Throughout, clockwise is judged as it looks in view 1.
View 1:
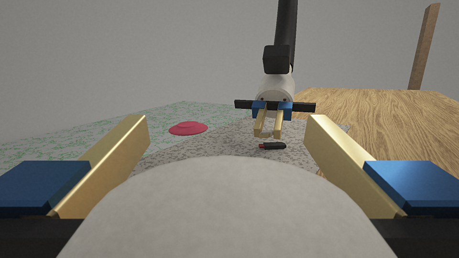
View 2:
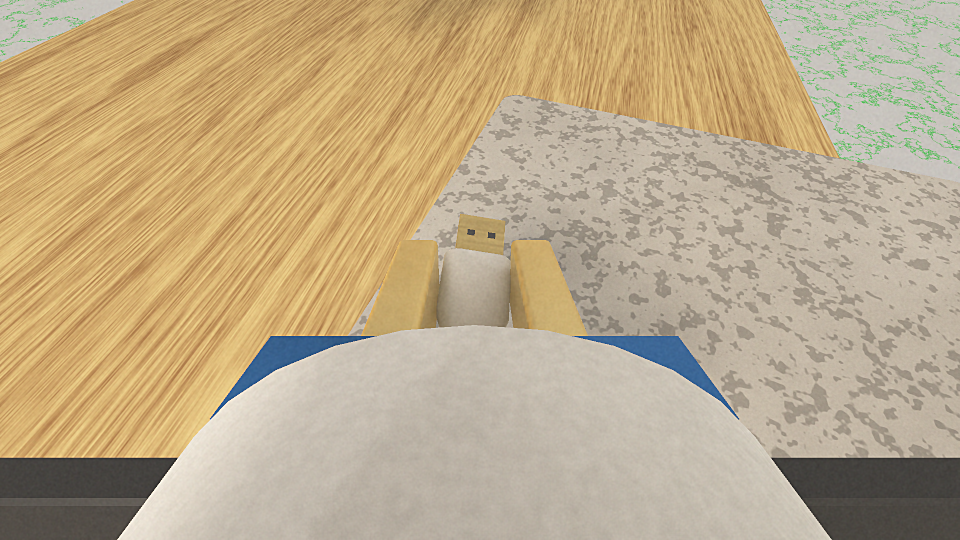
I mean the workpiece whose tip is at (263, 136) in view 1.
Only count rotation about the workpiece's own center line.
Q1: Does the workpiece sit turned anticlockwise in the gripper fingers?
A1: yes
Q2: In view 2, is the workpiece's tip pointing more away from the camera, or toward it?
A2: away
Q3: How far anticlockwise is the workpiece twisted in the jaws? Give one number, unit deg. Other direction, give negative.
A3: 8
